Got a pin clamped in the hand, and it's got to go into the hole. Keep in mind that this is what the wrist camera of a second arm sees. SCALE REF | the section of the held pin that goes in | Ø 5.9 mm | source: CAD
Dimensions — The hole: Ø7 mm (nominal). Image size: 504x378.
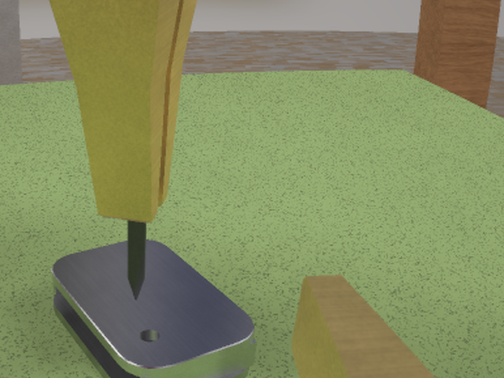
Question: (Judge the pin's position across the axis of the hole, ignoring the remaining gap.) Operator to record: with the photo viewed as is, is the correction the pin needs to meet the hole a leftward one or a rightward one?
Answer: Rightward
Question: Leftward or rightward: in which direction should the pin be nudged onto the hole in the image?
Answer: Rightward
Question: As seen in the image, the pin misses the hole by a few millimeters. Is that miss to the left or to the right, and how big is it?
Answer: To the left, 4.7 mm
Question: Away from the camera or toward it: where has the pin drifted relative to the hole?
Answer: Away from it
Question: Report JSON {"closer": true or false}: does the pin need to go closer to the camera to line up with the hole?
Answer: {"closer": true}
